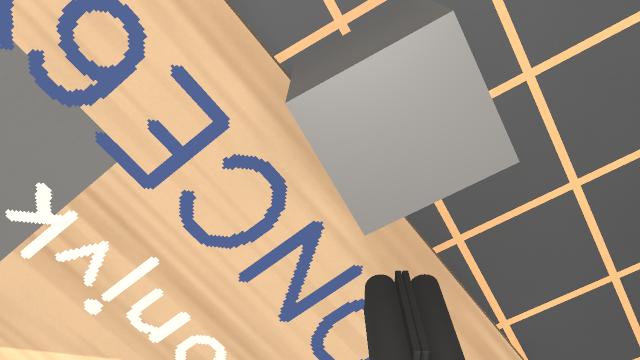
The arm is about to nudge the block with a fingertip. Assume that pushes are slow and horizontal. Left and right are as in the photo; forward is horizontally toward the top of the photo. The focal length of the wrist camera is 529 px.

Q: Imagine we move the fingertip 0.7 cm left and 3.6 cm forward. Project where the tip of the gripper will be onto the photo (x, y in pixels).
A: (372, 138)

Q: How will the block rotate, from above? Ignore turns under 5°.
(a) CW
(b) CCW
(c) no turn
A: a
